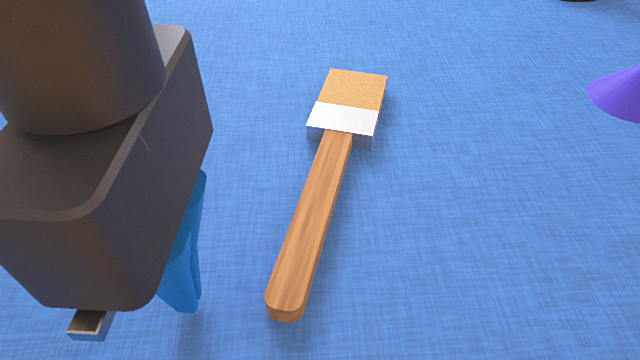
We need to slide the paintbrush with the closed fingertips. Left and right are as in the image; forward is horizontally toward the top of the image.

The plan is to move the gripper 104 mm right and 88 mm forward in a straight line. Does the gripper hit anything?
Yes
